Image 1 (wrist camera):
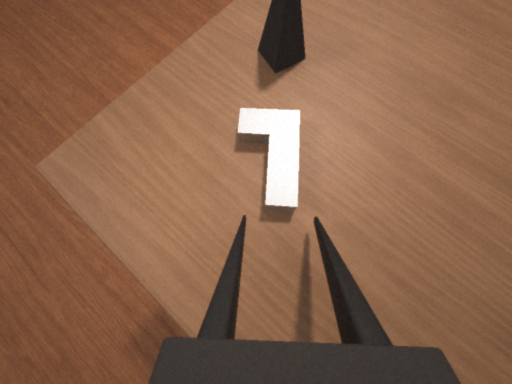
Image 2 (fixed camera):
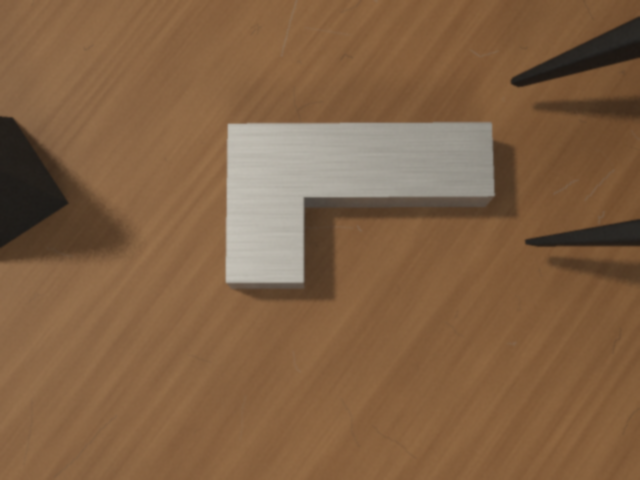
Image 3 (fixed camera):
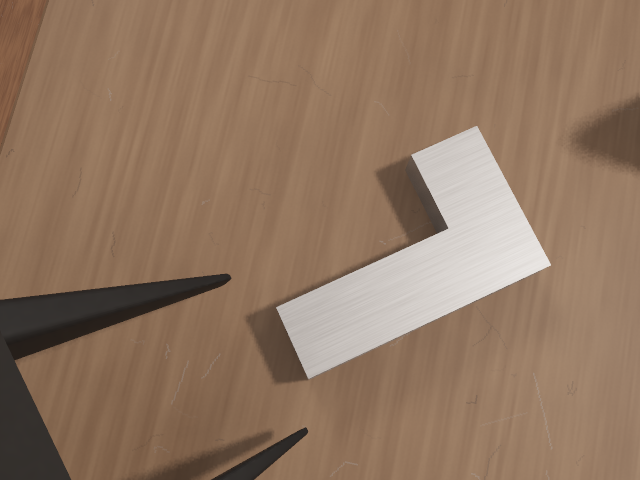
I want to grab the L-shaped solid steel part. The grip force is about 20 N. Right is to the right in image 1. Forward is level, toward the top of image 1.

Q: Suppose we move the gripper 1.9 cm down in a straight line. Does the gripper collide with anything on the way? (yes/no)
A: yes
